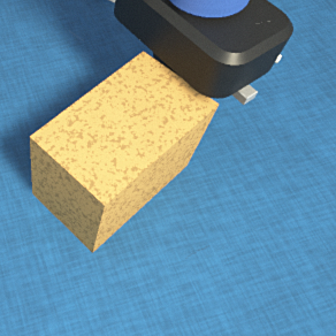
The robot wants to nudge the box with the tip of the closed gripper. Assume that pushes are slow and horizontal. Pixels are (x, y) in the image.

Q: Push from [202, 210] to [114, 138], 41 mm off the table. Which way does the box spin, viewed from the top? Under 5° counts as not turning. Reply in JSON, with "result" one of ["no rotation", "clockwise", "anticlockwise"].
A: {"result": "no rotation"}
